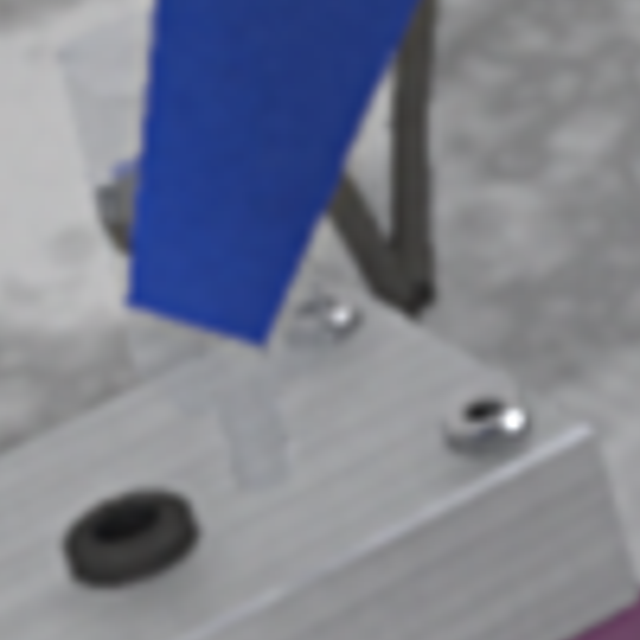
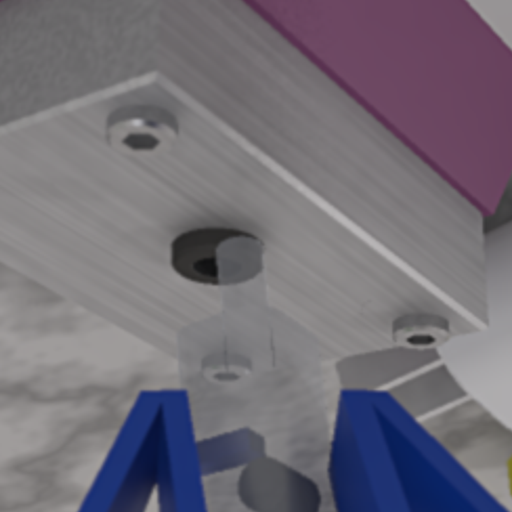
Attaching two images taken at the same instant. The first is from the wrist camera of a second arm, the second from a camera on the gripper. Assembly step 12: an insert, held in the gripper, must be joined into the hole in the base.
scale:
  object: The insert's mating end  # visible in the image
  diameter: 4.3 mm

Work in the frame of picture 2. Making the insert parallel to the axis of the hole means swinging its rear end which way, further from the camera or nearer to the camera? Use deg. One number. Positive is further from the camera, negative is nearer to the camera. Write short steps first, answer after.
If it were straight, the insert would be seen about 65° from end-on
It's seen about 60° from end-on
Its rear end leans 65 - 60 = 5° nearer to the camera, so its leading end points further from the camera
Final answer: 5

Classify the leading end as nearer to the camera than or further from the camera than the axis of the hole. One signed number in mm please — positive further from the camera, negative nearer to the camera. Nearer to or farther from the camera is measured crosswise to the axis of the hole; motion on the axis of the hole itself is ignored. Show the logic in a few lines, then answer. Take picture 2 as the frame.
Picture 2: leading end at (239,247), hole at (217,268)
Picture 1: leading end at (264,473), hole at (125,522)
Let g be the gap along the axis, d the offset away from picture 2's camera, and s the offset to the right in picture 2
s ≈ 2.1 mm
In picture 2 it looks -2.0 mm out along the axis: 0.91 g + 0.41 d = -2.0
In picture 1 it looks 9.9 mm across the axis (right is positive): -0.96 d - 0.3 s = 9.9
Solving: g = 2.7 mm, d = -11.0 mm
Final answer: -11.0

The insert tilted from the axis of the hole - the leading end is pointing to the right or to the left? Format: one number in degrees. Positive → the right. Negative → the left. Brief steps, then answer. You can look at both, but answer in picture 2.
Leading end at (239,247)
20 mm back along its center line: (257,447)
If it were straight, that would be at (235,454)
The difference has a component of 22.2 px to the right
At about 11.66 px/mm, that's 22.2 / 11.66 = 1.9 mm
Its rear end leans asin(1.9 / 20) = 5° that way, so its leading end points to the left
Final answer: -5

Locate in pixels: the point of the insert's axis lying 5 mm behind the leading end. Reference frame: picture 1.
(249,414)

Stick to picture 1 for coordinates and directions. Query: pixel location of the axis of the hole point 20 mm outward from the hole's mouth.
(39,273)

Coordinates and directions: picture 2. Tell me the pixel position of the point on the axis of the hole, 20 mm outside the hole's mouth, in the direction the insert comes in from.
(211,458)

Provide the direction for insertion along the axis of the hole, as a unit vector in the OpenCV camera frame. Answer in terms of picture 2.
[0.09, -0.90, 0.44]

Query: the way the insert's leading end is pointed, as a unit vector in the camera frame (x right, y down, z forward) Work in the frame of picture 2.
[0.00, -0.85, 0.52]

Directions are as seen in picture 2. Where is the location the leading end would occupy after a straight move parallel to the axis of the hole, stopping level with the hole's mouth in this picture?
(240,220)

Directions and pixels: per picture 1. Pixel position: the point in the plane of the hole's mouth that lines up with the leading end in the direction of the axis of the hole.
(275,508)

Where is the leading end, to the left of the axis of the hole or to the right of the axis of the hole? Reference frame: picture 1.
right

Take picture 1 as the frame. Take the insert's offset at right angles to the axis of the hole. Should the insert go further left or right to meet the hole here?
left
